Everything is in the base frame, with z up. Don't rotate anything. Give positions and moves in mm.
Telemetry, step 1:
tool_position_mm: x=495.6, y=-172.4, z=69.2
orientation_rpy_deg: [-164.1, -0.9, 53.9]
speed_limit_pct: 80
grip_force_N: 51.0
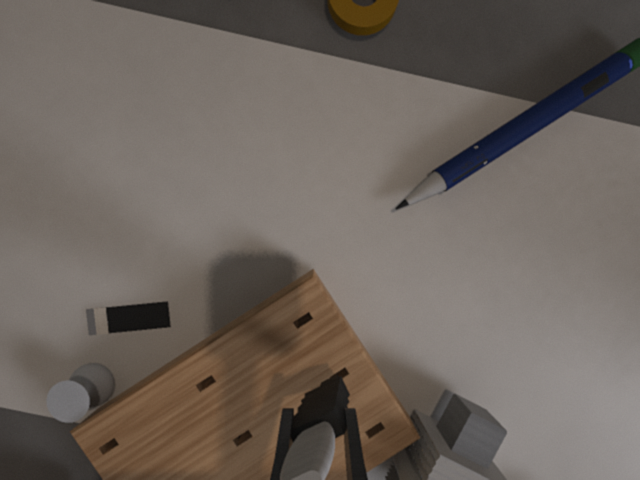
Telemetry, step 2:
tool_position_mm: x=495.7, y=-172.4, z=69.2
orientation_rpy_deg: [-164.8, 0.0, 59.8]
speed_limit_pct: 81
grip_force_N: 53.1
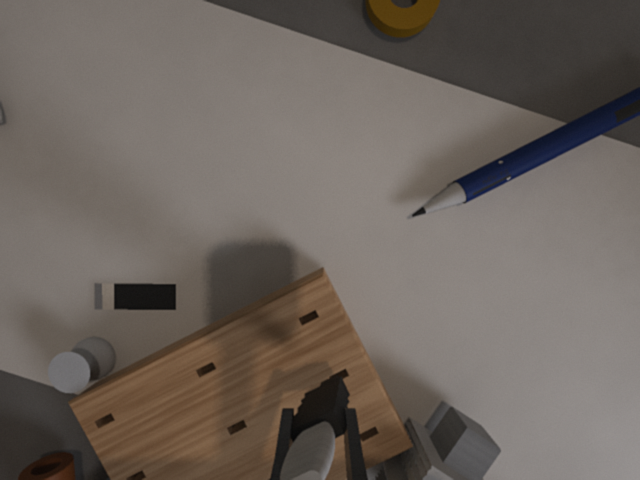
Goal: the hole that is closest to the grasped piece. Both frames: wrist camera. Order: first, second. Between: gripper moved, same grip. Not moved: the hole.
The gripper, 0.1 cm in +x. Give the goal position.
x=496.7, y=-172.4, z=69.2
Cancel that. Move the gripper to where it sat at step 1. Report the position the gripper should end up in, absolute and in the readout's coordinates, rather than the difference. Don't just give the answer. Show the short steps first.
Now at x=495.7, y=-172.4, z=69.2
Move by x=-0.1, y=0.0, z=0.0
x: 495.7 - 0.1 = 495.6
y: -172.4 + 0.0 = -172.4
z: 69.2 + 0.0 = 69.2
Answer: x=495.6, y=-172.4, z=69.2
